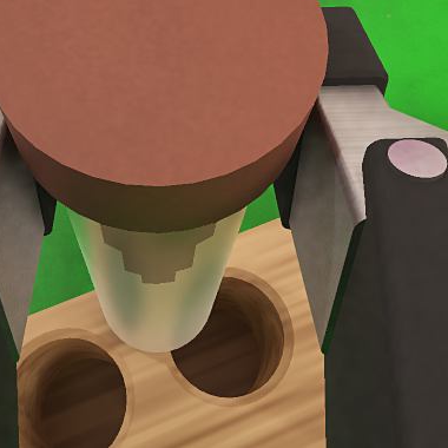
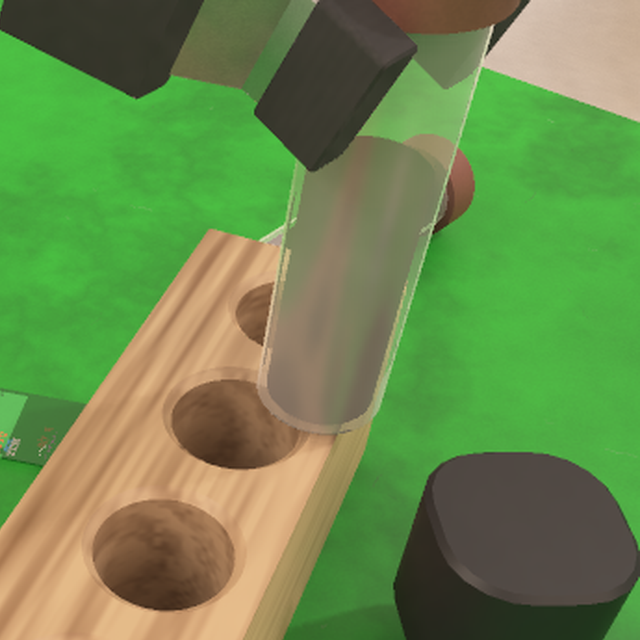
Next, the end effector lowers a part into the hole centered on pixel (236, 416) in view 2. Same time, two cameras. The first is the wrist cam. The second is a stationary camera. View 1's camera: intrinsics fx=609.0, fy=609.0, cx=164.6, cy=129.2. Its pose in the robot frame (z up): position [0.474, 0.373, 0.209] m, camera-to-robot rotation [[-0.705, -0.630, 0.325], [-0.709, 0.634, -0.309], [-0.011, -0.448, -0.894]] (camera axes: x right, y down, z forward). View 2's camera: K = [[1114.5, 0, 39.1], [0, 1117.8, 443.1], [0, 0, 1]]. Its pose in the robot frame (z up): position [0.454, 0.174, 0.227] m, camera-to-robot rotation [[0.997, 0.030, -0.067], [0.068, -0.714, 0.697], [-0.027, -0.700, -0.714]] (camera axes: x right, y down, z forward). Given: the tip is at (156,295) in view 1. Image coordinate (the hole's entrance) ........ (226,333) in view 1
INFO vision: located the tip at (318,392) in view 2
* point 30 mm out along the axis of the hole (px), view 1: (239,310)
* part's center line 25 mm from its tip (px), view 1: (156,265)
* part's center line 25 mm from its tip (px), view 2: (339,304)
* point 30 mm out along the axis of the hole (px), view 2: (251,305)
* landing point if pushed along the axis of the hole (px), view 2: (316,400)
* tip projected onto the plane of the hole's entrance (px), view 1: (157,296)
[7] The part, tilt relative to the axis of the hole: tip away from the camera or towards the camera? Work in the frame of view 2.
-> away
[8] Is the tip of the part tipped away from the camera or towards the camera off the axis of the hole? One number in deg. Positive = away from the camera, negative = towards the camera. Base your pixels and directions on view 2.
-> 2.2
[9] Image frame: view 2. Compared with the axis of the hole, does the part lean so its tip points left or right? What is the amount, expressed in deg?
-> 1.1 degrees left
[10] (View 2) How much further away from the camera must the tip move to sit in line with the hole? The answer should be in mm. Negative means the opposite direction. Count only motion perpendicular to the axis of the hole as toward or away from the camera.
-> -9
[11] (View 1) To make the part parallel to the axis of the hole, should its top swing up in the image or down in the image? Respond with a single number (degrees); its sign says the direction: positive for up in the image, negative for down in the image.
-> -2.1
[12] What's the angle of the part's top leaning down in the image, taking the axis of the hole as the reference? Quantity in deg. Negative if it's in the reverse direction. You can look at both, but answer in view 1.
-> -2.1
